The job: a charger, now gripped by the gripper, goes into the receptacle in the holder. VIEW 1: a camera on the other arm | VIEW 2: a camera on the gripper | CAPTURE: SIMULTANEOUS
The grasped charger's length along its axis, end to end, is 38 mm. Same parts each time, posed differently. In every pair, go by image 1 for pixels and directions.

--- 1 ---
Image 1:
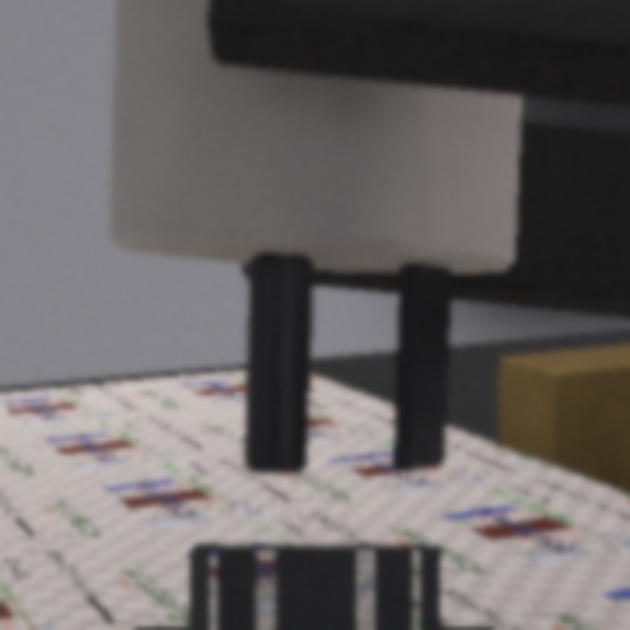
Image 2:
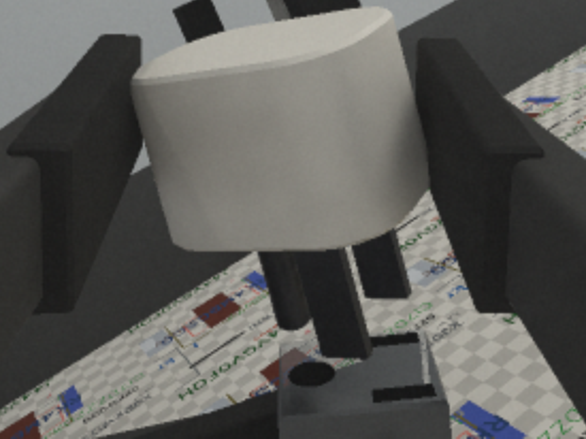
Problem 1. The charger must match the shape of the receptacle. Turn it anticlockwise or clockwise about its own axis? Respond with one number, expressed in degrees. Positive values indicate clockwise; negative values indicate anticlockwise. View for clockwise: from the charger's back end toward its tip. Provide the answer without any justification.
-30.4
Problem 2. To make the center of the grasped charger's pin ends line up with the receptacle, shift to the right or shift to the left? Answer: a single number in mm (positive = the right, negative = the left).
0.0
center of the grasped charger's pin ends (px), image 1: (315, 467)
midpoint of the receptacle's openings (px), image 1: (315, 547)
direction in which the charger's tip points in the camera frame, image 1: [-0.03, 1.00, 0.08]

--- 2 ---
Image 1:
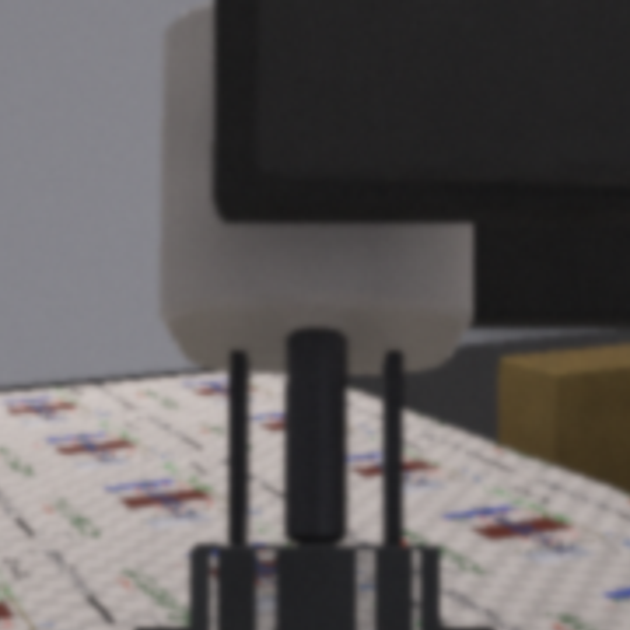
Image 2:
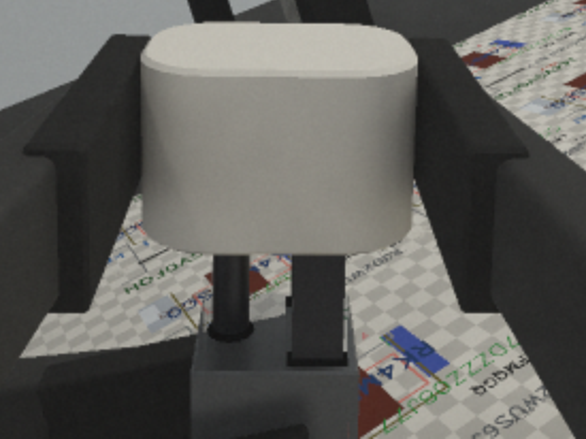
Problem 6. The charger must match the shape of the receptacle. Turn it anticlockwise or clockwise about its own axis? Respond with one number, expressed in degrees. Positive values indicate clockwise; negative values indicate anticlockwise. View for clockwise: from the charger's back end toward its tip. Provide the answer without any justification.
0.0
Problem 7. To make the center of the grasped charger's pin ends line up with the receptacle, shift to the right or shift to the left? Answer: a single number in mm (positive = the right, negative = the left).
0.0
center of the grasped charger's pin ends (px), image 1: (315, 545)
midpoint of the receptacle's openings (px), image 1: (315, 547)
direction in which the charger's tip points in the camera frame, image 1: [0.00, 1.00, -0.10]

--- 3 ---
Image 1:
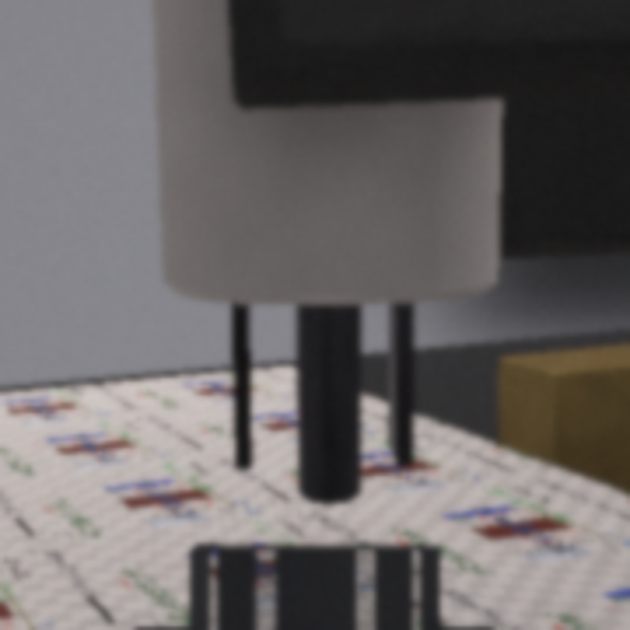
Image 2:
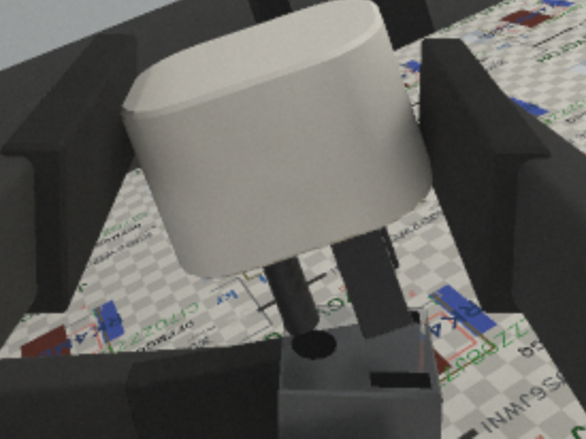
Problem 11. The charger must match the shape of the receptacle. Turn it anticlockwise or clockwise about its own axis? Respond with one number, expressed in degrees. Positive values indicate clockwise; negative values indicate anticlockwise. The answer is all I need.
2.7
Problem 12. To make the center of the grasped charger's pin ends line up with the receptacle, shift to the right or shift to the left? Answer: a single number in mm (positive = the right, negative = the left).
-0.8
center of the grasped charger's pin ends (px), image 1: (325, 476)
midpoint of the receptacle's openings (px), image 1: (315, 547)
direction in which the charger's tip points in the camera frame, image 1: [0.00, 0.97, 0.25]

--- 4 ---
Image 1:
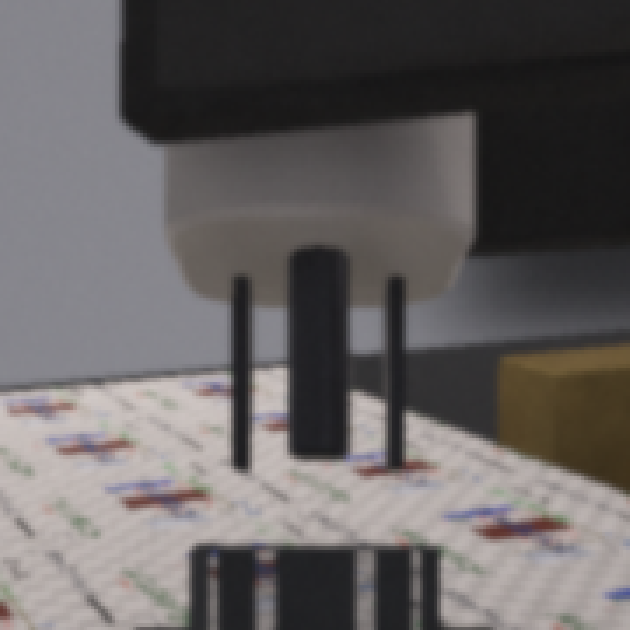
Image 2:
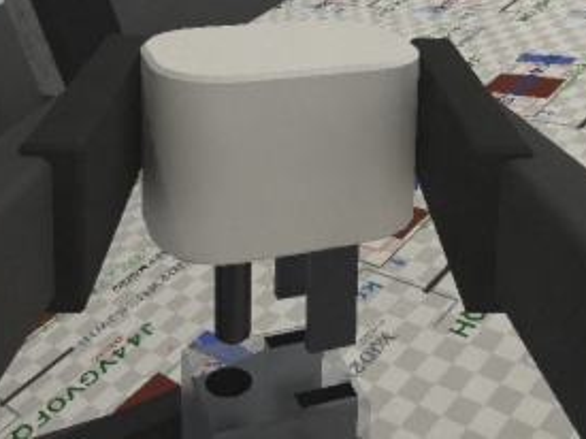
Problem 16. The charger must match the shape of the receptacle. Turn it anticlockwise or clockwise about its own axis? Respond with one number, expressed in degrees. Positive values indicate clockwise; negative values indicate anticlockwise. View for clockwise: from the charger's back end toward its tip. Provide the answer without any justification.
0.0
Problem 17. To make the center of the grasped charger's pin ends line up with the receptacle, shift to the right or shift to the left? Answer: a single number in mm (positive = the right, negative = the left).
-0.2
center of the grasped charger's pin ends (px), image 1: (318, 466)
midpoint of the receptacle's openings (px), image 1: (315, 547)
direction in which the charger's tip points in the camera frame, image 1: [0.00, 1.00, -0.10]
